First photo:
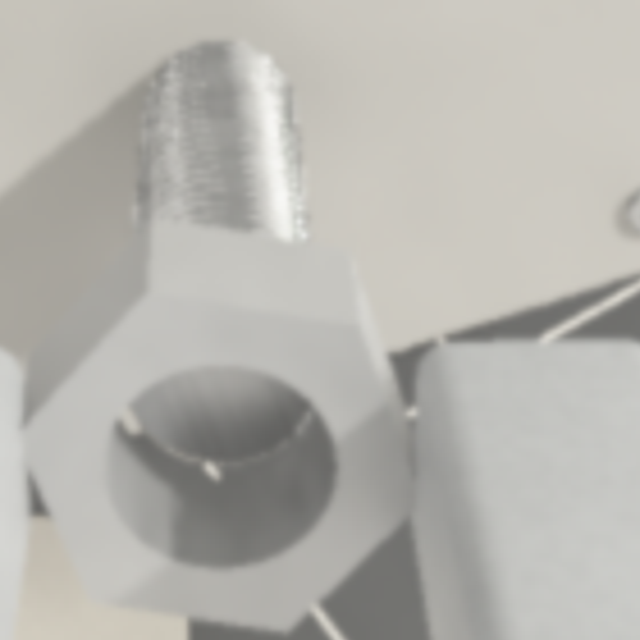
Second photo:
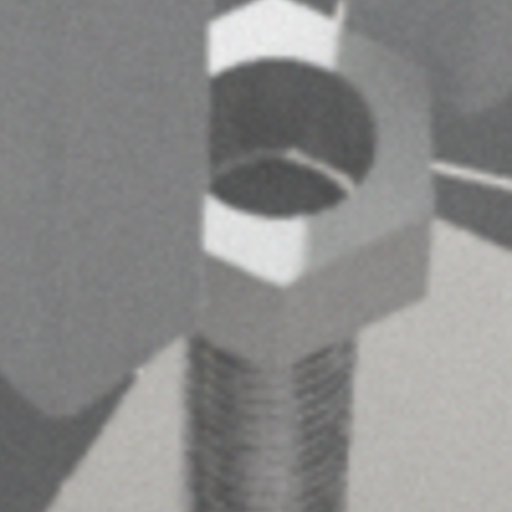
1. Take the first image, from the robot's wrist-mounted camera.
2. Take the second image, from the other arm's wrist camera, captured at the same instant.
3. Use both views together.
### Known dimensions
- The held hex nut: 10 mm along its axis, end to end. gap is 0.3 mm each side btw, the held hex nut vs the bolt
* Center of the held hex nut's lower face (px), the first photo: (219, 382)
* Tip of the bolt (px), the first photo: (222, 381)
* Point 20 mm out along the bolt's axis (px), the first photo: (224, 564)
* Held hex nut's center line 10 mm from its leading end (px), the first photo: (220, 467)
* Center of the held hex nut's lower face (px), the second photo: (272, 228)
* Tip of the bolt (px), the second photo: (274, 228)
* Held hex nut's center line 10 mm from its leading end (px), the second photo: (277, 138)
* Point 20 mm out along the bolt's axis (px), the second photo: (283, 44)
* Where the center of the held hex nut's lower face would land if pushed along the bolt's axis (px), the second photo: (272, 229)
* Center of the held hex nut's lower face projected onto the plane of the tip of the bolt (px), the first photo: (219, 381)

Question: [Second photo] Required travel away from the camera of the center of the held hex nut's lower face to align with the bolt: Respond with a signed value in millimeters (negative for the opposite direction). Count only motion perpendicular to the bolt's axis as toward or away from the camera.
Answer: 0.1

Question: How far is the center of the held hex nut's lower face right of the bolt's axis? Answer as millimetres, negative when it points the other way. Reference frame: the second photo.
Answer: -0.1
